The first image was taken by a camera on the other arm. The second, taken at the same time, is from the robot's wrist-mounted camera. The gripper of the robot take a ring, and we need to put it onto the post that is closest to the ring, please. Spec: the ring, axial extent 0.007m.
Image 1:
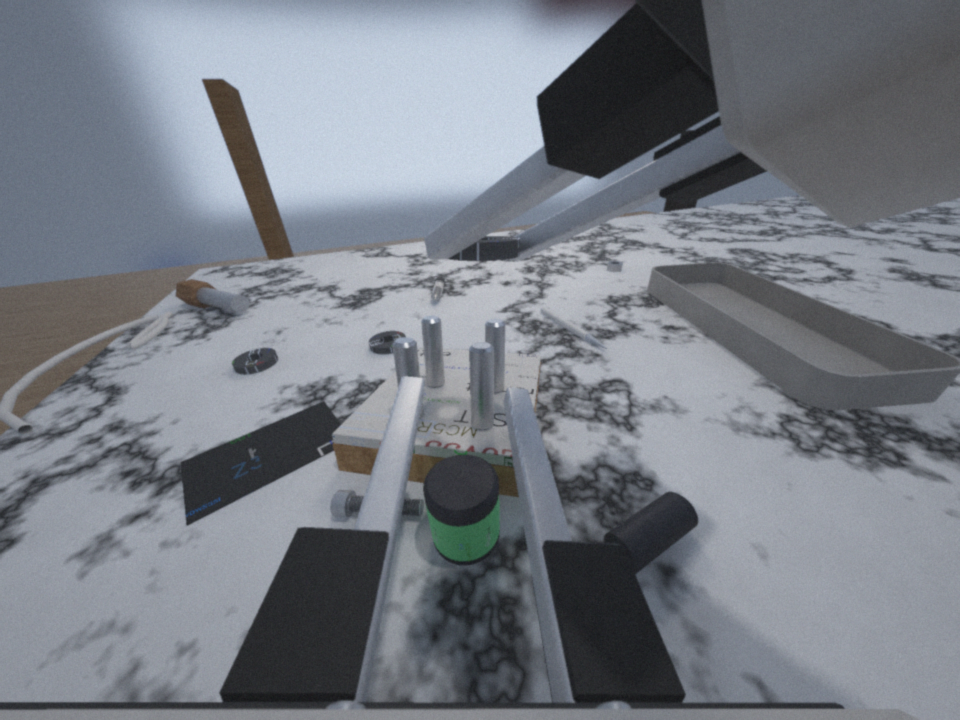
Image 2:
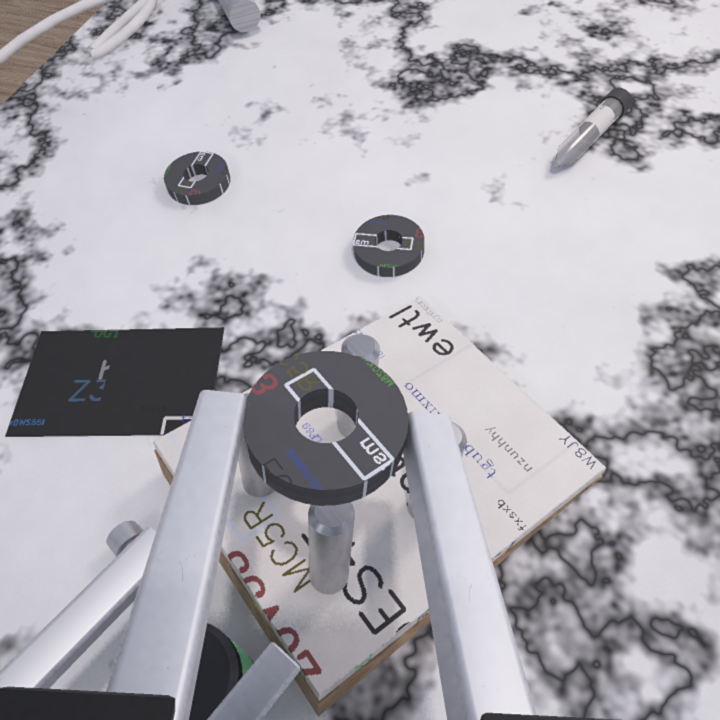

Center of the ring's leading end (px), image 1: x=480, y=256
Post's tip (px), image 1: x=481, y=345
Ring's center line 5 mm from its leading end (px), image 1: x=480, y=244
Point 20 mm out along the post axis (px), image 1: x=480, y=306
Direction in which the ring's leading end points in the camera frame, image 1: [0.01, 0.91, 0.41]
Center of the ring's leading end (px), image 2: x=325, y=433
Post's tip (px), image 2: x=331, y=511
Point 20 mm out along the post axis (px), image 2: x=333, y=475
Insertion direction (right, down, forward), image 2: [-0.05, 0.62, 0.79]
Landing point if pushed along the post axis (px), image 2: x=323, y=520
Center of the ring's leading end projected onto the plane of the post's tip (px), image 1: x=481, y=347
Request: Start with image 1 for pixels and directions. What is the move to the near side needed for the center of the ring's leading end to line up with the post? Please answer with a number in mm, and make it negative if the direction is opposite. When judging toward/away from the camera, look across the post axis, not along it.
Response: -3
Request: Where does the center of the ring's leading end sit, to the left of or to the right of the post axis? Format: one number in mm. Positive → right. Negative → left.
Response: 0
